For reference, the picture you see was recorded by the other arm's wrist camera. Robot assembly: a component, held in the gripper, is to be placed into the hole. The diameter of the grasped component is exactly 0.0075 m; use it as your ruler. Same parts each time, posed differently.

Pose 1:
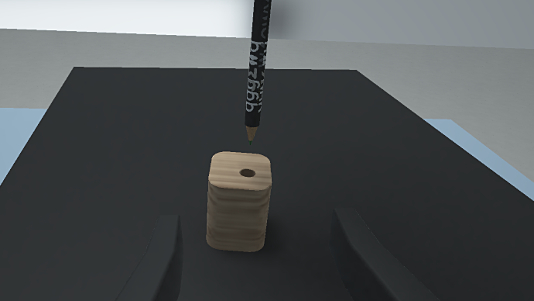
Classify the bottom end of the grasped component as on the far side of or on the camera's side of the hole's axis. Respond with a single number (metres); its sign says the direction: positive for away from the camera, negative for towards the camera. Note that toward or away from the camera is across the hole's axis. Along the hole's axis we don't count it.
0.000
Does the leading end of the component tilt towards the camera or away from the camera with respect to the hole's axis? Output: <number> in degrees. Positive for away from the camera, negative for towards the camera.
0
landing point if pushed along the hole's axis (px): (247, 172)

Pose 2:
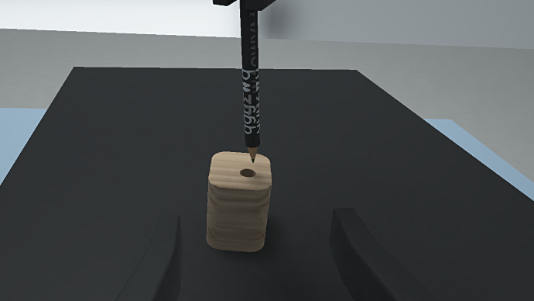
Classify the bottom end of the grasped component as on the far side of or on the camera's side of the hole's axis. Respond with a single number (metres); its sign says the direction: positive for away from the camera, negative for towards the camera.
0.001
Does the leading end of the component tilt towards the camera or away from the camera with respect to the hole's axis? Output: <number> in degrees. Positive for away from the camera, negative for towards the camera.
7
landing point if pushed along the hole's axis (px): (252, 172)

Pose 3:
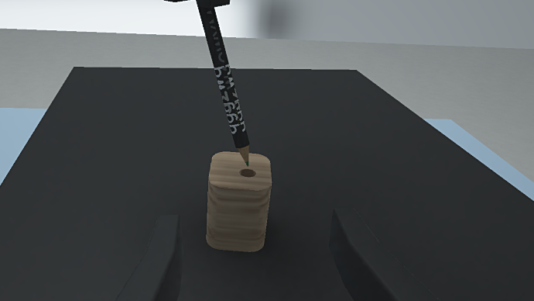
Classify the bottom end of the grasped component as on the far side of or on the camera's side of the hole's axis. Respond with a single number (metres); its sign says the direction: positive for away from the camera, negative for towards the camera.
-0.003
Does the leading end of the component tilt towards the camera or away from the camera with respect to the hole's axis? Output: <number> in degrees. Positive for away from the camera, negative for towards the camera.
-9
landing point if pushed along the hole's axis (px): (247, 175)

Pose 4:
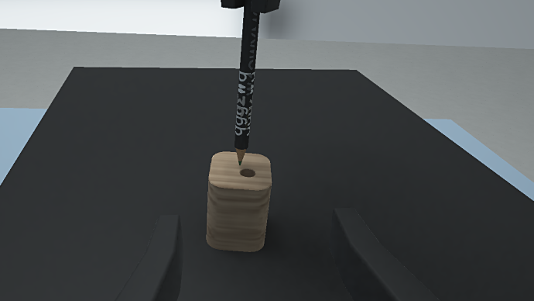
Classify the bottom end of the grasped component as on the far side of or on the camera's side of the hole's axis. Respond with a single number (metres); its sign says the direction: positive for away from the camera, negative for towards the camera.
0.007
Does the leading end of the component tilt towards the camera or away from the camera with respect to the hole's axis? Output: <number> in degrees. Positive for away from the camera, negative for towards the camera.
0
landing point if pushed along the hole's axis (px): (239, 165)

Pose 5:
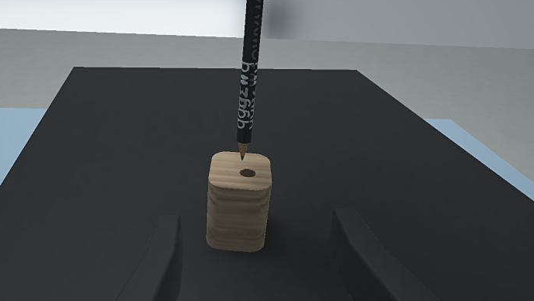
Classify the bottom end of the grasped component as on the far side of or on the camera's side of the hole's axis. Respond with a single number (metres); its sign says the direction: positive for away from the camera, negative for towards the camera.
0.002
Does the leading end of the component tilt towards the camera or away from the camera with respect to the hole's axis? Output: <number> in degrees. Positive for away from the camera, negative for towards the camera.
0
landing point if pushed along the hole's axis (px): (241, 170)

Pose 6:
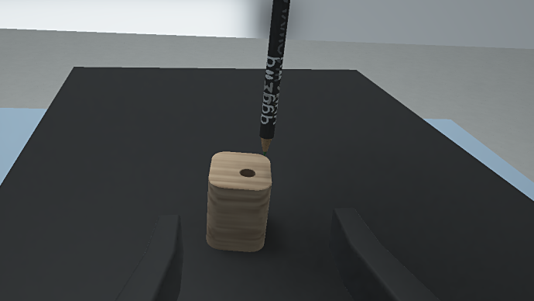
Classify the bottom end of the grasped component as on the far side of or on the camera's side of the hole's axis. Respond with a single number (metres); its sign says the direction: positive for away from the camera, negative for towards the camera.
0.003
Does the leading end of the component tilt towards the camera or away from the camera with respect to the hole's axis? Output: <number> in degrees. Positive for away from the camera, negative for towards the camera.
0
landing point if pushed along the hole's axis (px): (262, 171)

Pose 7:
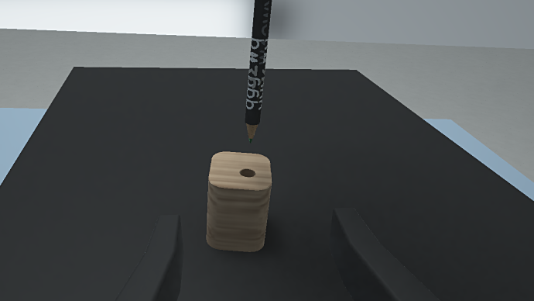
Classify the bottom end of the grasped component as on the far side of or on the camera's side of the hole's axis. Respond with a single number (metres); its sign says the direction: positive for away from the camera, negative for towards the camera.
0.000
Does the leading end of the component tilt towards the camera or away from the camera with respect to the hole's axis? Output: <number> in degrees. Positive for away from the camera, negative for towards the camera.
0
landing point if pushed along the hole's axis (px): (247, 172)

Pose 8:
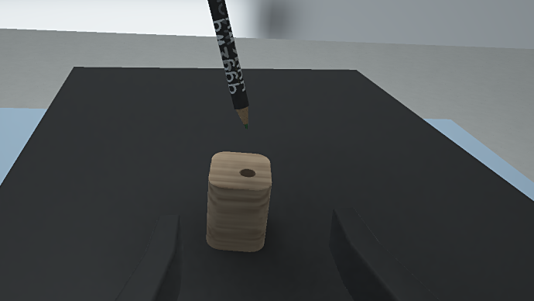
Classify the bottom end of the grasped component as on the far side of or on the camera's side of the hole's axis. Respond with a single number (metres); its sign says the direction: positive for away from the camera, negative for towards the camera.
-0.004
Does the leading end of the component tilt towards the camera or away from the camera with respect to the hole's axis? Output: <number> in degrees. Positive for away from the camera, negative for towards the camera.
-6
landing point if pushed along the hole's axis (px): (243, 175)
